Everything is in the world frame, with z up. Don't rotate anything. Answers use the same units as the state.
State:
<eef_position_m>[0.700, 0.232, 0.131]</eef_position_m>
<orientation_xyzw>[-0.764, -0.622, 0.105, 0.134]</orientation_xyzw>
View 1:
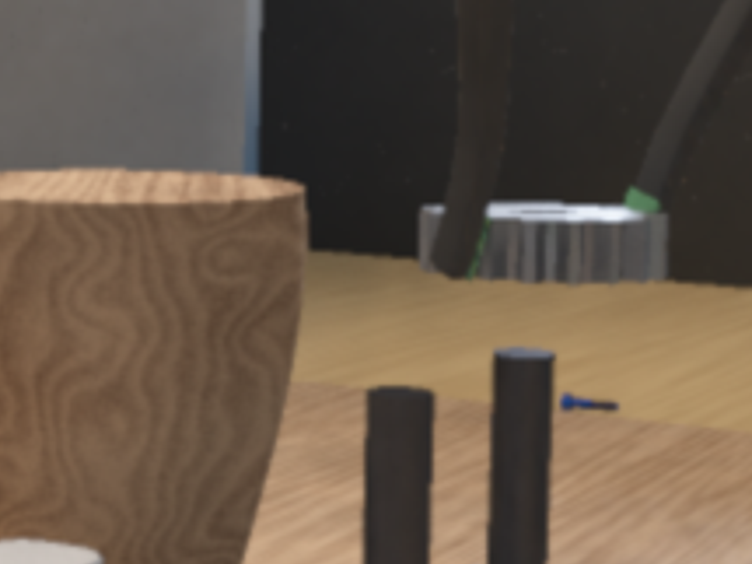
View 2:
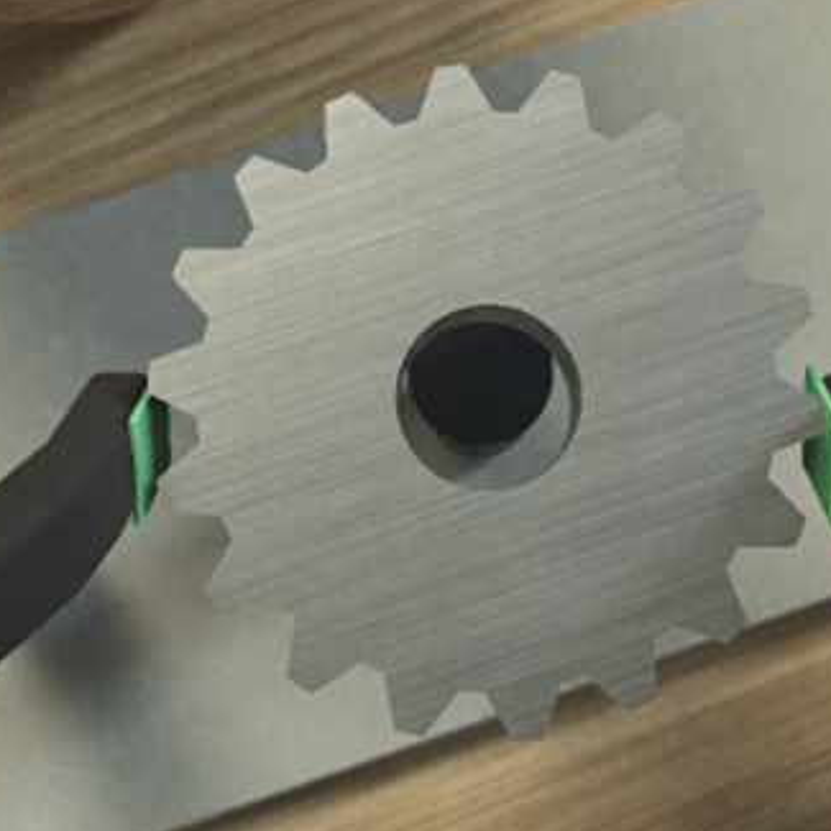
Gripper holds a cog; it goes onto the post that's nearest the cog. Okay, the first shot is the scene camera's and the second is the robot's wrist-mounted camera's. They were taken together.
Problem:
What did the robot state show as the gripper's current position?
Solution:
[0.700, 0.232, 0.131]
